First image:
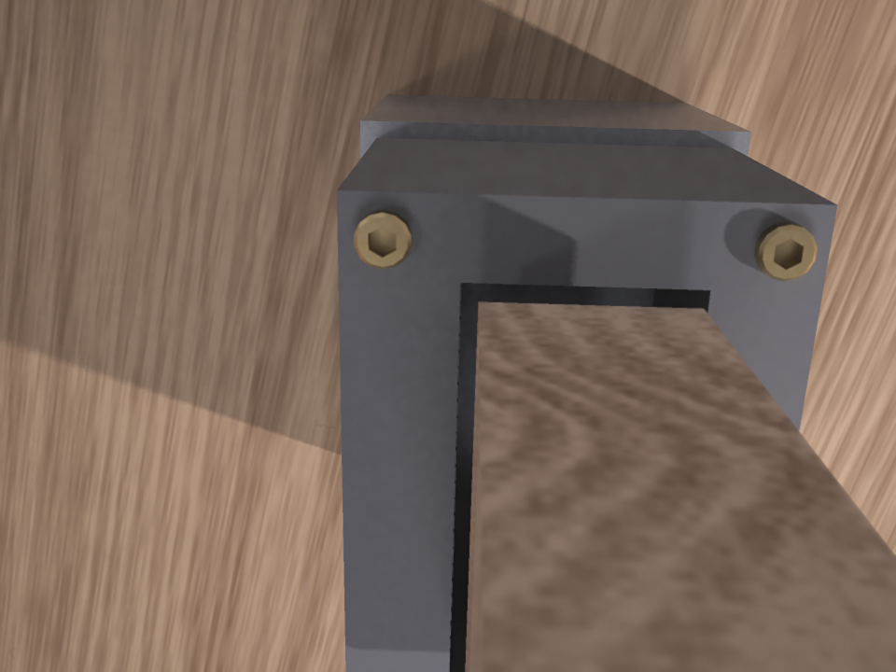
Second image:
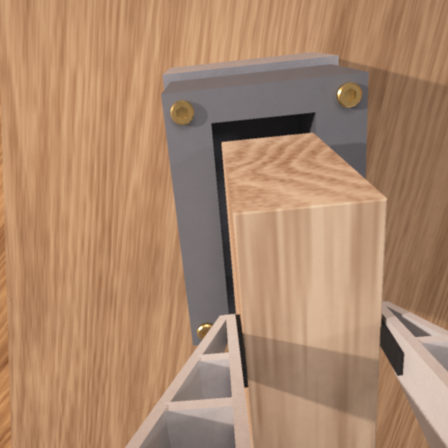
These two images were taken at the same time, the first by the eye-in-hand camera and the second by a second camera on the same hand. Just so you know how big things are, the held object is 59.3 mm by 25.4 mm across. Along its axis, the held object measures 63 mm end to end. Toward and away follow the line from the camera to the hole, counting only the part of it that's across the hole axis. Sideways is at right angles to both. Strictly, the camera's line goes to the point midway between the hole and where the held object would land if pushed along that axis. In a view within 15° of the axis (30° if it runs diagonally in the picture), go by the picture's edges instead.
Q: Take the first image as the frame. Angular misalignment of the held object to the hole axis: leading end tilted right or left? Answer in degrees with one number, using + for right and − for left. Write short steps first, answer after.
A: Leading end at (572, 532)
20 mm back along its center line: (592, 637)
If it were straight, that would be at (592, 637)
The difference has a component of 0.3 px right
At about 9.72 px/mm, that's 0.3 / 9.72 = 0.0 mm
Its back end leans asin(0.0 / 20) = 0° that way
So: 0

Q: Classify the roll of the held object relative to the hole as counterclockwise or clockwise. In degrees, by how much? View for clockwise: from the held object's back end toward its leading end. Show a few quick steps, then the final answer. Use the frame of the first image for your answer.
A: Across its leading end, its midline runs from (470, 528) to (675, 535)
Matched to the hole, that would run from (470, 528) to (675, 535)
So it's rolled about 0°
So: 0°

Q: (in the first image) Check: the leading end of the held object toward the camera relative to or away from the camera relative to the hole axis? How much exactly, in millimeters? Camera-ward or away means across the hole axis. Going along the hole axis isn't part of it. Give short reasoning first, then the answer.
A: The first image: leading end at (572, 532), hole at (567, 518)
The second image: leading end at (271, 236), hole at (268, 222)
Let g be the gap along the axis, d the offset away from the first image's camera, and s the offset to the right in the first image
s ≈ 0.4 mm
In the first image it looks 1.7 mm out along the axis: 0.53 g + 0.85 d = 1.7
In the second image it looks 4.3 mm out along the axis: 0.35 g - 0.94 d - 0.04 s = 4.3
Solving: g = 6.6 mm, d = -2.1 mm
So: Toward, 2.1 mm

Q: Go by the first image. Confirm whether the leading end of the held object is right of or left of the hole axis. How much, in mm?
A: Right, 0.4 mm
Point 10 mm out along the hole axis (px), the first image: (575, 562)
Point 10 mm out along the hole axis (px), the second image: (272, 233)
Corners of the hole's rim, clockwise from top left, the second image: (211, 123), (315, 112), (318, 308), (228, 315)
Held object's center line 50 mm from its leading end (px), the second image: (300, 321)
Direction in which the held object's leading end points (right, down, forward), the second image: [0.01, -0.40, 0.92]
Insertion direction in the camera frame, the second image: [0.01, -0.40, 0.92]
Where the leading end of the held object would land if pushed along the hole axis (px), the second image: (269, 228)
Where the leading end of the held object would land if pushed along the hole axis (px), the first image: (567, 504)
